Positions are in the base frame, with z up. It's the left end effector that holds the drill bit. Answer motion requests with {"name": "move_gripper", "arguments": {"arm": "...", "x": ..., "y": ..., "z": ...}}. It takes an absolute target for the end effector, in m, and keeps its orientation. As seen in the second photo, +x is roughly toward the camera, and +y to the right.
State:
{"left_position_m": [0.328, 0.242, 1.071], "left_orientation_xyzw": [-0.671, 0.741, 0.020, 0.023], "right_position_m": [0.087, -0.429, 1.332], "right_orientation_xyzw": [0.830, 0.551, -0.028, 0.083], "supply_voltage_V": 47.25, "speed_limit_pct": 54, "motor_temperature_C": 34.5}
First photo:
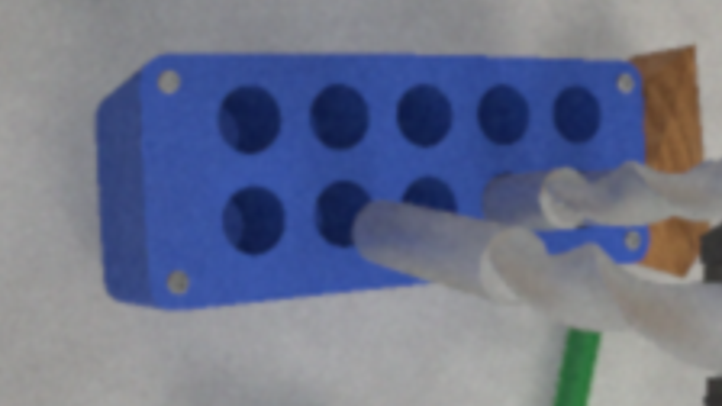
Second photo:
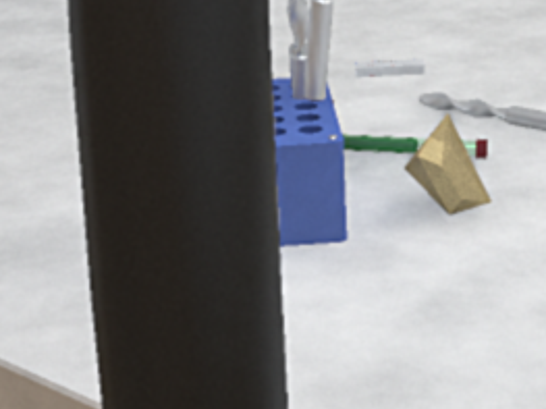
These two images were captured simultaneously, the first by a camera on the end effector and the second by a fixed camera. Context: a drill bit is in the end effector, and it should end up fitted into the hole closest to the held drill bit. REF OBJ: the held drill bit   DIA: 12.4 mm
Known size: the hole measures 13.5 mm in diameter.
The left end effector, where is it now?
[0.328, 0.242, 1.071]

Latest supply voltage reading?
47.25 V
